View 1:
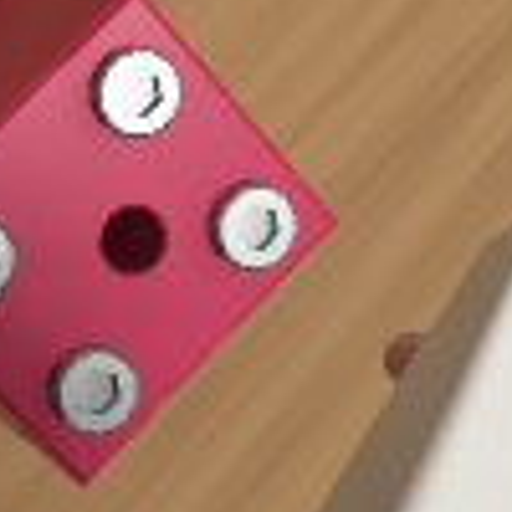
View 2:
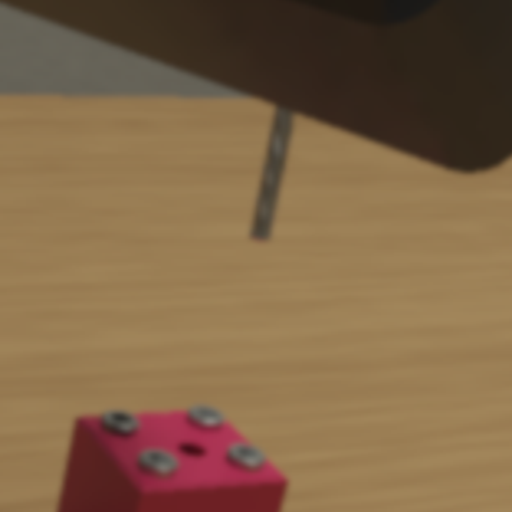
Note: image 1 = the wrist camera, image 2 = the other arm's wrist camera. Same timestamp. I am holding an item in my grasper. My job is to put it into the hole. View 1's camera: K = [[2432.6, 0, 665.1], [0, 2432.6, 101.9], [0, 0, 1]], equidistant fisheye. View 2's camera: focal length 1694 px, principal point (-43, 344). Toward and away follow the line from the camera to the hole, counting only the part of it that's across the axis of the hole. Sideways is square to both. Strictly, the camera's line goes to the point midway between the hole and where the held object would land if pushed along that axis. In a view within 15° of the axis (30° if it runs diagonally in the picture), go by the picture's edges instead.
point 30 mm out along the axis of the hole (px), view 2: (230, 284)
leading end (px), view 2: (259, 239)
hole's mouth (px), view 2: (191, 448)
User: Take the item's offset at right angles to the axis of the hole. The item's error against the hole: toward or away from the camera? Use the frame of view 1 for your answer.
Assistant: Away
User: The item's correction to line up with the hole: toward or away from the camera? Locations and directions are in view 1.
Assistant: Toward
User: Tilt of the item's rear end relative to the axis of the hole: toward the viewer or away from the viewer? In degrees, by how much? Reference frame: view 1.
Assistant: Can't tell exactly from this view: probably between 31.0° toward and 11.0° away. A closer look or another angle would help.
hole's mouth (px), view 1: (133, 241)
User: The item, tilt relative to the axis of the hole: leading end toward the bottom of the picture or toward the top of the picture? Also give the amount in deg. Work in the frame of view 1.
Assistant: Can't tell exactly from this view: somewhere between 19.0° up and 23.0° down. I'd look again from closer, or from another side.
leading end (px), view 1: (409, 360)
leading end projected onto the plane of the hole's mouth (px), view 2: (207, 455)
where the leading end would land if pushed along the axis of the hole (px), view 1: (171, 247)
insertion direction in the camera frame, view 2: [-0.15, 0.90, 0.42]
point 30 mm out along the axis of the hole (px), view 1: (303, 323)
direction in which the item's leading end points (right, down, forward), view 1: [-0.48, 0.06, 0.87]
